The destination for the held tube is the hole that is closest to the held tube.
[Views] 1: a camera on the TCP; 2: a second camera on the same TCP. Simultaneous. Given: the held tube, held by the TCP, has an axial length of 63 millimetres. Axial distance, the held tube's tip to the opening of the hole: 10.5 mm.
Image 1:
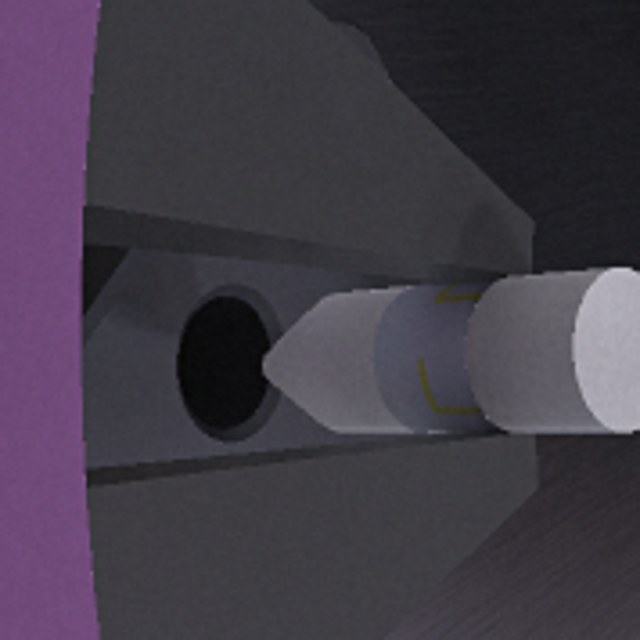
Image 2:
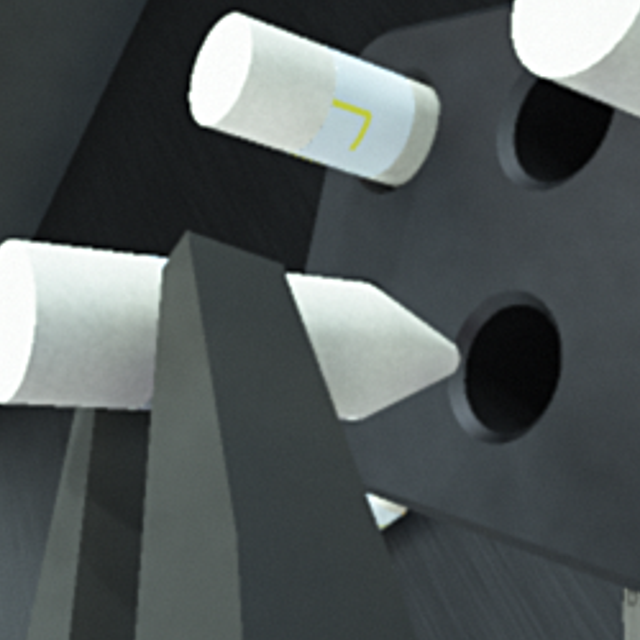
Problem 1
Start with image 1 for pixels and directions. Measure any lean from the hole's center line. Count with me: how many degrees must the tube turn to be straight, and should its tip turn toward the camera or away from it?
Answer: 6 degrees, toward the camera.
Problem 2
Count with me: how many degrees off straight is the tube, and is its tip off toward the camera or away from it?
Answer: 6 degrees, away from the camera.
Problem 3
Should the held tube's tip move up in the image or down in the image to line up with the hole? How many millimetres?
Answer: 0 mm
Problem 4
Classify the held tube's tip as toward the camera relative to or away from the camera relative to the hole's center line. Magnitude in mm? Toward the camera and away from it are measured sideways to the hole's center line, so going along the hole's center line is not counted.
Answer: toward, 1 mm
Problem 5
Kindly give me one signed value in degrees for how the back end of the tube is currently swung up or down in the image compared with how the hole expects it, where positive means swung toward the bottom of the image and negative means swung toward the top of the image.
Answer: -3°
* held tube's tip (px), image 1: (275, 366)
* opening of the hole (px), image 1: (233, 363)
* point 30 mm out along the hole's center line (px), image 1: (378, 370)
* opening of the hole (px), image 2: (501, 366)
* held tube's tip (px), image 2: (447, 359)
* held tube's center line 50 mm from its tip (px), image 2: (114, 330)
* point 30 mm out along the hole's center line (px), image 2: (331, 325)
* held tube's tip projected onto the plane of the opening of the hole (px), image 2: (504, 372)
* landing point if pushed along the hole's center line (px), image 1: (228, 363)
